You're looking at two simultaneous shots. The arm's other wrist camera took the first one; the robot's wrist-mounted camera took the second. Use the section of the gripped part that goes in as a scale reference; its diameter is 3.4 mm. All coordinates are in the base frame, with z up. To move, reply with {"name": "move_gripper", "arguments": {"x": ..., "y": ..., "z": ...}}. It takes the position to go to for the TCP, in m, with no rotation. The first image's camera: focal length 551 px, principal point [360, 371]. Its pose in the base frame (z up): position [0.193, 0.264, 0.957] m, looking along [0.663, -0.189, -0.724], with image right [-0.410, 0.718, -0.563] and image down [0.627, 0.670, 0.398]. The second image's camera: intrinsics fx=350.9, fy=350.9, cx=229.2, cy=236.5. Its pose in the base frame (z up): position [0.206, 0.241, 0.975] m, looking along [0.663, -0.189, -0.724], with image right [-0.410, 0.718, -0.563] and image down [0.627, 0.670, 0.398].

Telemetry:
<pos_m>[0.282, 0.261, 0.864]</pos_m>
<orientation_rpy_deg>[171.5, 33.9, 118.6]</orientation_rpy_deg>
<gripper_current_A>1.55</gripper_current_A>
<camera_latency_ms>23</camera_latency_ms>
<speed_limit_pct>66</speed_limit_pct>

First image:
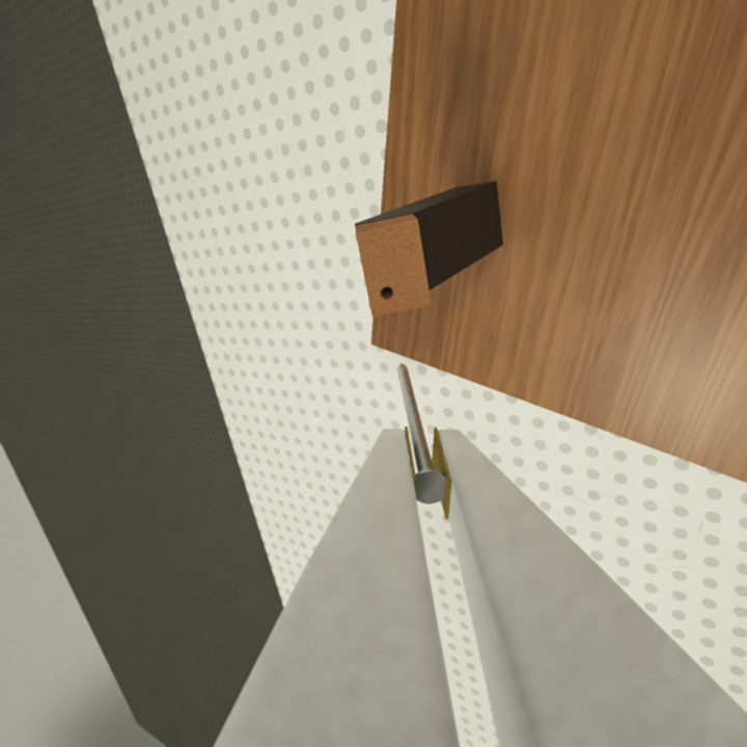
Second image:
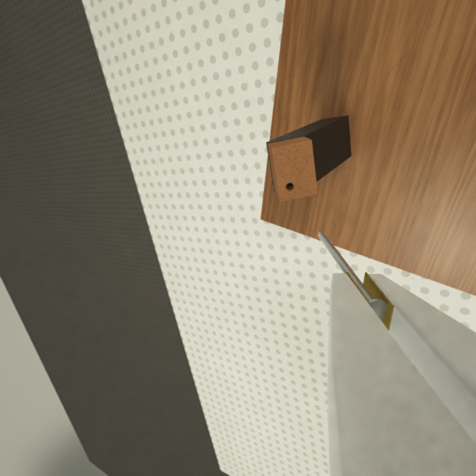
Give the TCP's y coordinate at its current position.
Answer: 0.261
